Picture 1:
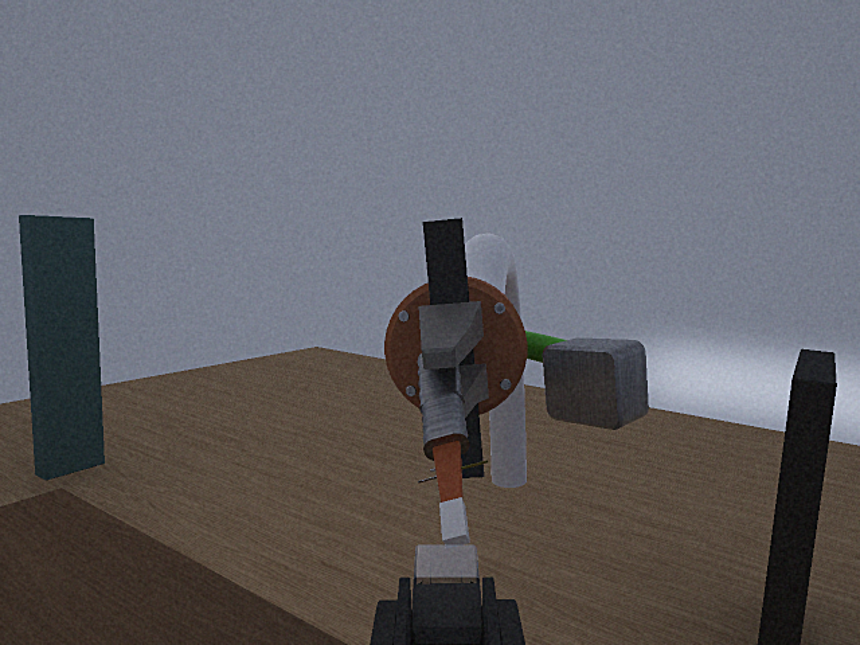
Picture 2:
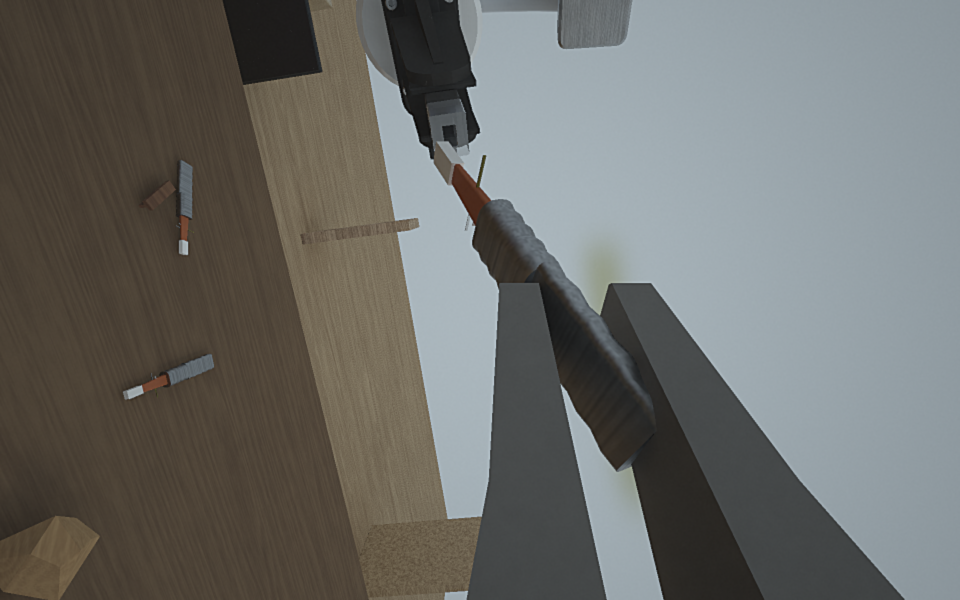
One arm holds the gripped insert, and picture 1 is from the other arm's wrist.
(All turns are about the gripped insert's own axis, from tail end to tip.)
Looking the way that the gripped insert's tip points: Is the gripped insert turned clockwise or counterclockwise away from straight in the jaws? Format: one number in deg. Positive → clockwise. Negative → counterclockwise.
13
